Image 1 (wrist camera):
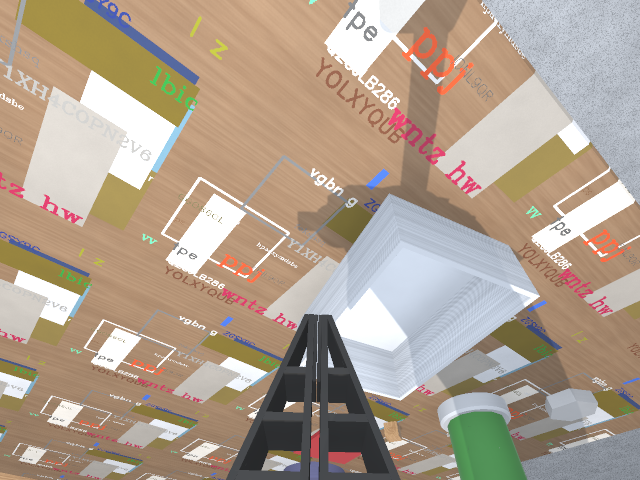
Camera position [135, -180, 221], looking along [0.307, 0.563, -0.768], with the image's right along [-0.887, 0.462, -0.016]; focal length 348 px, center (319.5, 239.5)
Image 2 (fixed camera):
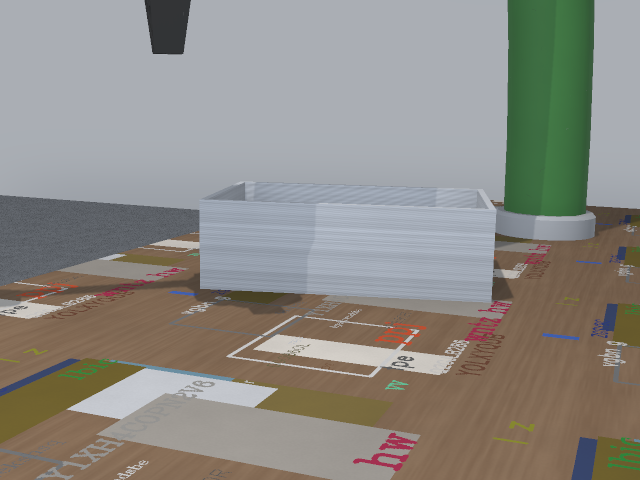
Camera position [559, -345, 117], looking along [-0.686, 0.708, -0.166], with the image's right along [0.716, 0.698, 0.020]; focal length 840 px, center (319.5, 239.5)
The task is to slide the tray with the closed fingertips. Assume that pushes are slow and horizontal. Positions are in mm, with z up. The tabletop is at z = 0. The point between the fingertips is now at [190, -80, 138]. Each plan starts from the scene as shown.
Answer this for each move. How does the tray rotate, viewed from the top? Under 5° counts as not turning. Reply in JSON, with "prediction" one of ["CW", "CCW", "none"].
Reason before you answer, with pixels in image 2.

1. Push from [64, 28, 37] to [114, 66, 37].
Center of mass: [351, 246]
Path: [190, 205] to [274, 208]
Looking along the push, its line passes 48 mm left of the center of mass.
Pushing on the left turns it clockwise.
Answer: {"prediction": "CW"}

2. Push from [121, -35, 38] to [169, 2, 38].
Center of mass: [351, 246]
Path: [164, 220] to [258, 223]
Looking along the push, its line passes 37 mm right of the center of mass.
Pushing on the right turns it counterclockwise.
Answer: {"prediction": "CCW"}

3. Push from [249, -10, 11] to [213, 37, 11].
Center of mass: [351, 246]
Path: [337, 290] to [346, 269]
The line of the push goes through the center of mass.
That leaves almost no lever to turn it.
Answer: {"prediction": "none"}
